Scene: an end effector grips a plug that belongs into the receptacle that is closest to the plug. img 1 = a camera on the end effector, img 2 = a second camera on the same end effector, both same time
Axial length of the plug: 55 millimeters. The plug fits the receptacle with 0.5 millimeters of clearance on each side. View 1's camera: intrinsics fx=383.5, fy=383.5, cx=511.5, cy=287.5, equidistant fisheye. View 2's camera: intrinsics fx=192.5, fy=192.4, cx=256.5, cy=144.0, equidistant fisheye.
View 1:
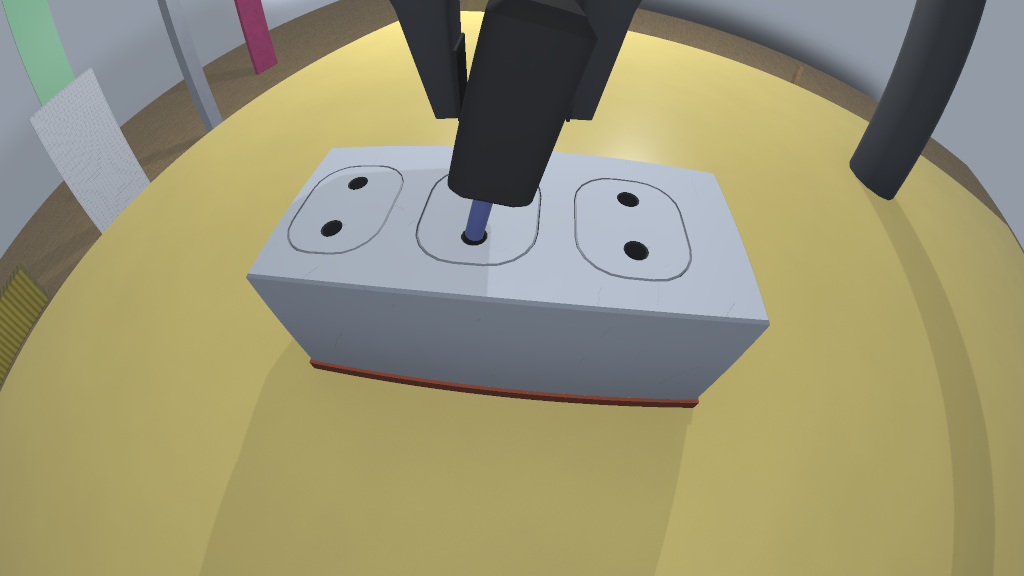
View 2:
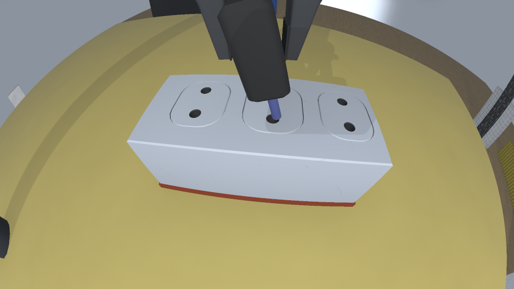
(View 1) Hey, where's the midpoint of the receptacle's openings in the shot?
(480, 209)
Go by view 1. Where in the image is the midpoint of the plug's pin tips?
(476, 208)
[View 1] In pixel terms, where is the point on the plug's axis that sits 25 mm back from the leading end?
(500, 123)
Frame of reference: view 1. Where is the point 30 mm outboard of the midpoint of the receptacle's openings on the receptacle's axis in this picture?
(474, 100)
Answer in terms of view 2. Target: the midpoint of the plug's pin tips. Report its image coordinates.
(275, 104)
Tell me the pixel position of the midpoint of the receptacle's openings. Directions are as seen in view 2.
(273, 105)
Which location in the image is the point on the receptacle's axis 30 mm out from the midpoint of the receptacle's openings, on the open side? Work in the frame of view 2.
(278, 50)
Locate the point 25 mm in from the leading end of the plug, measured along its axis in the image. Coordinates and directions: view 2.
(264, 60)
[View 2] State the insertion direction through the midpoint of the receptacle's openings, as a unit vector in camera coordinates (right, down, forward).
[0.00, 0.60, 0.80]
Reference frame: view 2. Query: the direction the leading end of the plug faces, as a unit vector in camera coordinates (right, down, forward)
[0.25, 0.59, 0.77]
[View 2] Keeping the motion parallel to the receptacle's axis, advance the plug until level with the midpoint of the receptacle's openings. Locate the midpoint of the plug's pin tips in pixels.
(275, 105)
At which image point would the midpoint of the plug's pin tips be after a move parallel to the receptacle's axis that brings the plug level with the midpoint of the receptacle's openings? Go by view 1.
(476, 210)
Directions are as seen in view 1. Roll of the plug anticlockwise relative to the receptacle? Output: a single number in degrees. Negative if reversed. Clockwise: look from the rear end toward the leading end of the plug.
6
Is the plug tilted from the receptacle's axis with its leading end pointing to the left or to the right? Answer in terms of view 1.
Left
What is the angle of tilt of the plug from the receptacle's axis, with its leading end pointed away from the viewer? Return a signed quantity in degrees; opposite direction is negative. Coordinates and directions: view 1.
2
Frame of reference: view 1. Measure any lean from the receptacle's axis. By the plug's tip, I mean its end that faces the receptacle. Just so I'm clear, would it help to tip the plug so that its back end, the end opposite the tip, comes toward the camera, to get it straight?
No
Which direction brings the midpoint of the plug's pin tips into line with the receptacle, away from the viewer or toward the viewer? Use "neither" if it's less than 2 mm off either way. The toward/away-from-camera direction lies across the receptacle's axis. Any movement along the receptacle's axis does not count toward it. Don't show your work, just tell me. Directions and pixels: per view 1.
neither
